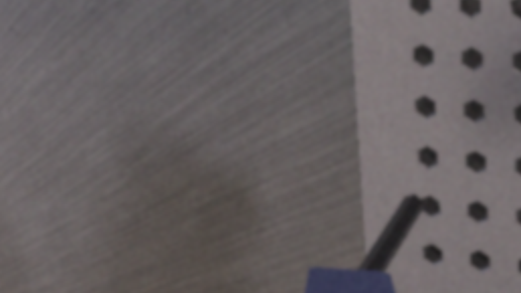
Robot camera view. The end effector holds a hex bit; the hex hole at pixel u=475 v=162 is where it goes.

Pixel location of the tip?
[414, 202]
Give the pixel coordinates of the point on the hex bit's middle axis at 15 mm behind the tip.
[382, 252]
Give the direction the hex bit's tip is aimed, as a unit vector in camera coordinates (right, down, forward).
[0.38, -0.33, 0.87]
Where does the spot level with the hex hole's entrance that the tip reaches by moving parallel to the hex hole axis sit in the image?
[447, 159]
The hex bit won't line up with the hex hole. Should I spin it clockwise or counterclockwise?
Spin it 9.3° counterclockwise.
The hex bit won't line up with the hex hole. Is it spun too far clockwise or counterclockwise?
It's spun 9.3° too far clockwise.
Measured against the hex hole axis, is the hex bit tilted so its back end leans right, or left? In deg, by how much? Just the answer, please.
Right, 0.5 deg
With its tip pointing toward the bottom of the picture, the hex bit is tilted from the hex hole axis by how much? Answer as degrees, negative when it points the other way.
-5.4
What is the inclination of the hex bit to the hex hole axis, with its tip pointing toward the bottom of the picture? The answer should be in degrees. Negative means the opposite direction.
-5.4
